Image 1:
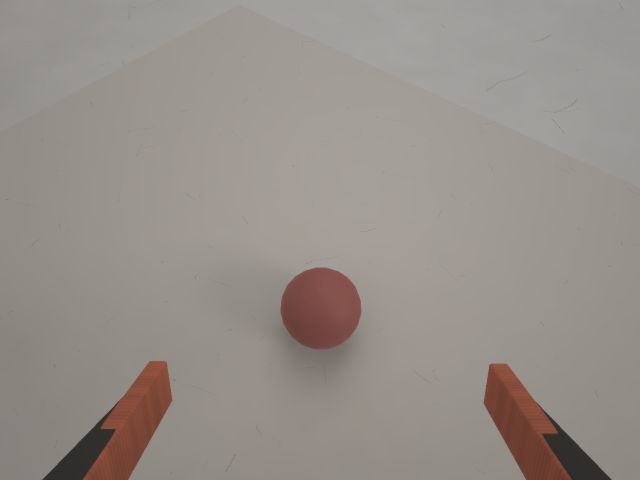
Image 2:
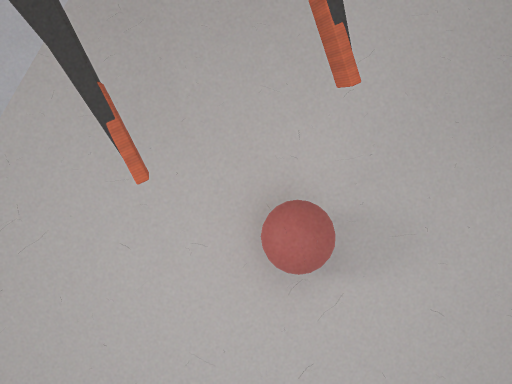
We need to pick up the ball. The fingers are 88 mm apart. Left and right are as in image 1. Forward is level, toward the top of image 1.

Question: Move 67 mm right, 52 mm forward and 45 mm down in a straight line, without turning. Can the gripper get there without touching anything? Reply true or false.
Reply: false
